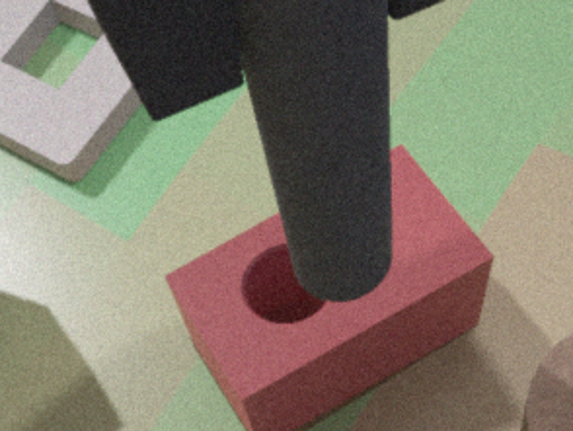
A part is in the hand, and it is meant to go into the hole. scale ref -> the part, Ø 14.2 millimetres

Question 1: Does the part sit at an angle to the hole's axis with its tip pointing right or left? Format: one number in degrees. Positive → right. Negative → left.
+3

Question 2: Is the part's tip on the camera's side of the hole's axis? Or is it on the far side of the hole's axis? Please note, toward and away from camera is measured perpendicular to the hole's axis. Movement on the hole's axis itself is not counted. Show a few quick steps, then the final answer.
Tip at [342, 256], hole at [287, 283]
Gap along the axis ≈ 14.0 mm
Pushed straight in, it lands at [346, 318]
Its miss has a component of 43.9 px towards the camera
Scale that way ≈ 5.26 px/mm
Offset = 43.9 / 5.26 = 8.3 mm
So: Camera's side

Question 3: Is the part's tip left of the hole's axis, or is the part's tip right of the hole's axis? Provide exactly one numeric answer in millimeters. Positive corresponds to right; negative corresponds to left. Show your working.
Tip at [342, 256], hole at [287, 283]
Gap along the axis ≈ 14.0 mm
Pushed straight in, it lands at [346, 318]
Its miss has a component of 53.8 px right
Scale that way ≈ 6.16 px/mm
Offset = 53.8 / 6.16 = 8.7 mm
So: +8.7

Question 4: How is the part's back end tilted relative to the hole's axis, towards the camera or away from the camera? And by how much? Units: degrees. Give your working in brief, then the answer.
If it were straight, the part would be seen about 40° from end-on
It's seen about 35° from end-on
Its back end leans 40 - 35 = 5° towards the camera, so its tip points away from the camera
So: Towards, 5°

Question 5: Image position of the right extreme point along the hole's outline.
[331, 276]

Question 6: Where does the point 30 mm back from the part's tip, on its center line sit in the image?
[316, 63]

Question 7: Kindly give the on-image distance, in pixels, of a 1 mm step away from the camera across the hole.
5.1

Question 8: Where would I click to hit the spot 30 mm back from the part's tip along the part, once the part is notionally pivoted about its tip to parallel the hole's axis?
[328, 38]
